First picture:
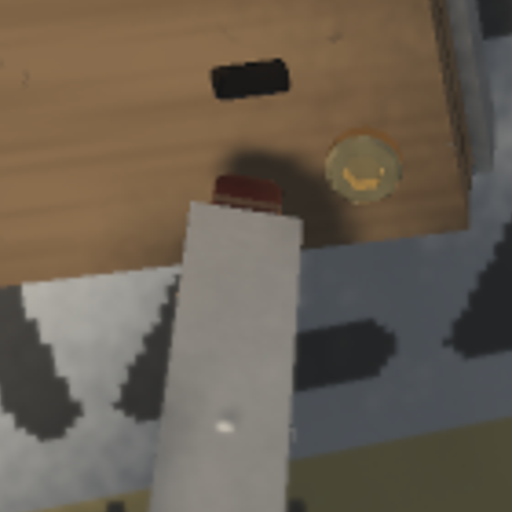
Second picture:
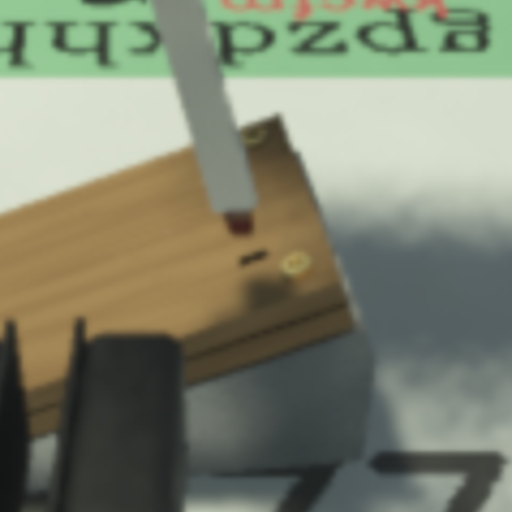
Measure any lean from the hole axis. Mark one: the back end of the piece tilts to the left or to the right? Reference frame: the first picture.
right

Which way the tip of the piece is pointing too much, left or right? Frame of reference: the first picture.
It points too much to the left.

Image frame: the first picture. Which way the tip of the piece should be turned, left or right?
It should be turned to the right.

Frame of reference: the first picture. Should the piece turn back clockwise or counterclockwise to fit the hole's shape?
counterclockwise

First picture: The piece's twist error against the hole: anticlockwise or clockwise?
The twist error is clockwise.

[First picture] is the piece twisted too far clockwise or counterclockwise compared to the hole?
clockwise

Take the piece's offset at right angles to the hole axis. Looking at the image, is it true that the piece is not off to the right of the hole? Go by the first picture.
No

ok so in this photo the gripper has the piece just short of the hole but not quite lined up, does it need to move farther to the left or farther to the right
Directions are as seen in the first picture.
farther to the left

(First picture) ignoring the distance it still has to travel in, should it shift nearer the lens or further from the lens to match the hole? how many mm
nearer the lens, 3 mm

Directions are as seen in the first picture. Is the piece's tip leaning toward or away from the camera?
It's leaning away from the camera.
